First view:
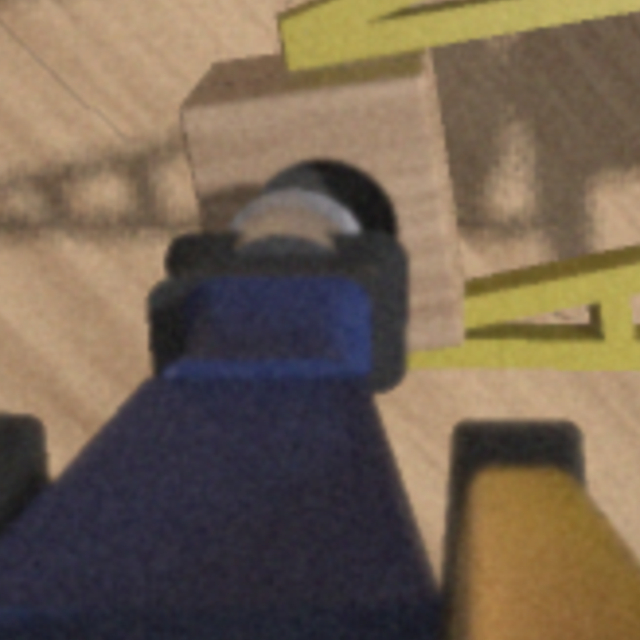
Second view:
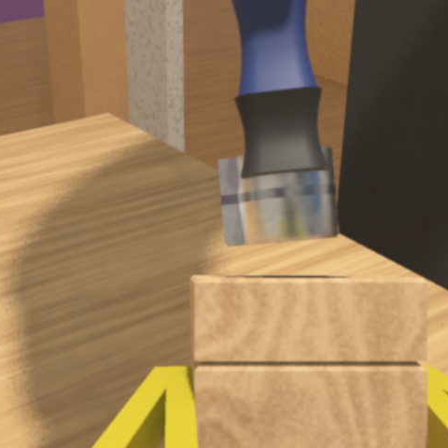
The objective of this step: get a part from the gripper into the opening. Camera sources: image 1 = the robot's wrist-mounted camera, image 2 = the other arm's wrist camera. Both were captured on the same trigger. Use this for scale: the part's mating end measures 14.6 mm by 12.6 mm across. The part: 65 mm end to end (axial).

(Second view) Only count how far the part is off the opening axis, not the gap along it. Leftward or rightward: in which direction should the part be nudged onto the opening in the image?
Rightward

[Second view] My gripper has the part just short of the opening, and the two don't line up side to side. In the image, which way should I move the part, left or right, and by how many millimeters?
Right, 0.7 mm

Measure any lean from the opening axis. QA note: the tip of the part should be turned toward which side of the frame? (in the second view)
Left

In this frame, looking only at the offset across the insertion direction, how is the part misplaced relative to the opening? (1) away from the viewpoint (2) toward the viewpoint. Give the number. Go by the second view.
1

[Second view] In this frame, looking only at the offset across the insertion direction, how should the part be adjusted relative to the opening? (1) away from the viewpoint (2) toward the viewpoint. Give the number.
2
